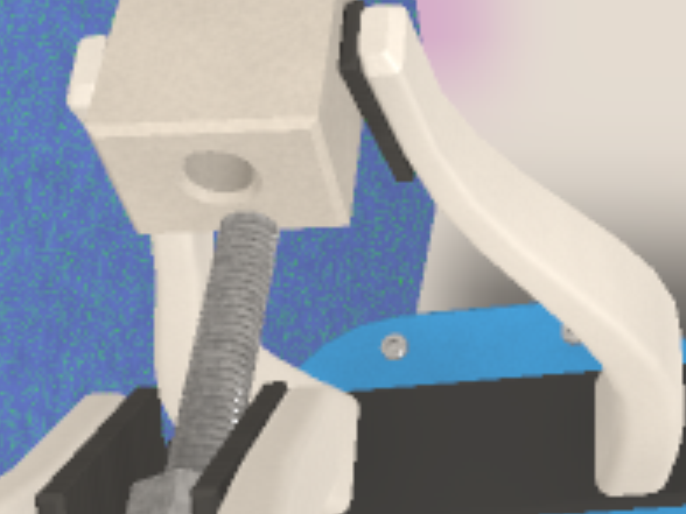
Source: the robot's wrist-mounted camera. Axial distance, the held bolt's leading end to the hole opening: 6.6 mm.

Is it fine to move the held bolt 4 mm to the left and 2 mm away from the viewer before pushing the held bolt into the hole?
Yes. It's already straight, so go ahead.
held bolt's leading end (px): [250, 227]
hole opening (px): [218, 178]
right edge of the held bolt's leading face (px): [280, 232]
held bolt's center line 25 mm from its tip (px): [203, 457]
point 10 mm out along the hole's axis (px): [201, 259]
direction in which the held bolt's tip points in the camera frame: [-0.01, -0.77, 0.64]
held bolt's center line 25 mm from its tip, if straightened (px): [209, 457]
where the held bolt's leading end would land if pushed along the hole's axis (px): [259, 174]
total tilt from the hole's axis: 1°
